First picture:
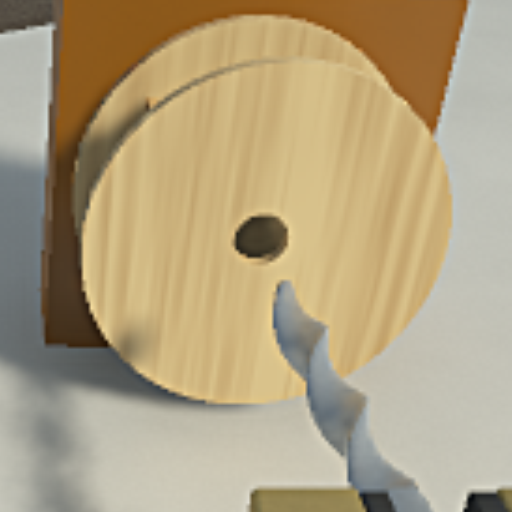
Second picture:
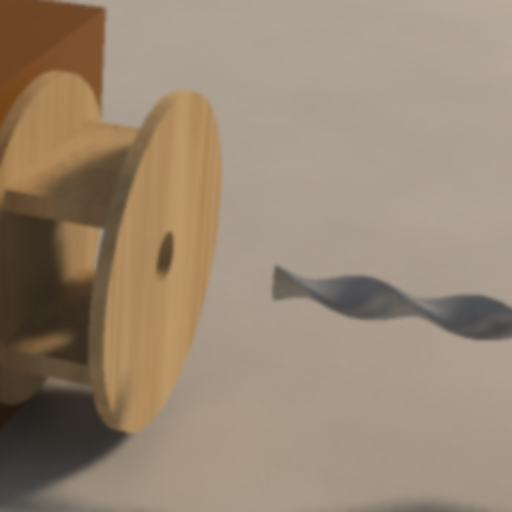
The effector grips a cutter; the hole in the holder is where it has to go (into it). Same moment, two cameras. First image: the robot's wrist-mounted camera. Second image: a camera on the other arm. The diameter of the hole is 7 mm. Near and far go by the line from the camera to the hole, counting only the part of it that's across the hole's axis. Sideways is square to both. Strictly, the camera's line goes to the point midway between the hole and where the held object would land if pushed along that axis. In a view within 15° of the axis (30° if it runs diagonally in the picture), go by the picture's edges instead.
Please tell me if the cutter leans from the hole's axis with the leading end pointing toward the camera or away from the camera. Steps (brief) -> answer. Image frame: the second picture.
If it were straight, the cutter would be seen about 77° from end-on
It's seen about 79° from end-on
Its back end leans 79 - 77 = 2° away from the camera, so its leading end points toward the camera
Final answer: Toward
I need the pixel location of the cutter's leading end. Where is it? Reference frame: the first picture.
(284, 301)
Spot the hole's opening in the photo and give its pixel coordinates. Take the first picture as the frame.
(261, 240)
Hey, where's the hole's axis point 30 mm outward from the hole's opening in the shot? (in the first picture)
(314, 361)
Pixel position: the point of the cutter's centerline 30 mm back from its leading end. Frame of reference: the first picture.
(361, 448)
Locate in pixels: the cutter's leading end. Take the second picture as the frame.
(274, 282)
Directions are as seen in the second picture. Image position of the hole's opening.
(165, 256)
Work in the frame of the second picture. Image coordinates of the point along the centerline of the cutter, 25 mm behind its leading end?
(469, 316)
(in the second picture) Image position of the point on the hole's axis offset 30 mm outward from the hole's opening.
(387, 299)
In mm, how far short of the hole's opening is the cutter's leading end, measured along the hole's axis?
15.2 mm
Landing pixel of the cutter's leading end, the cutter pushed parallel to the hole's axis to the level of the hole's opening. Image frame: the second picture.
(165, 261)
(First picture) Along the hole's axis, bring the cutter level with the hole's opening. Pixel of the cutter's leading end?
(260, 245)
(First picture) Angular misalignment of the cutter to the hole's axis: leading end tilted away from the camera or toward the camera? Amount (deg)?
Toward, 1 degree
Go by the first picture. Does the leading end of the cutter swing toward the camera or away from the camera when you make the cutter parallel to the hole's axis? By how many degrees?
Away, 1 degree
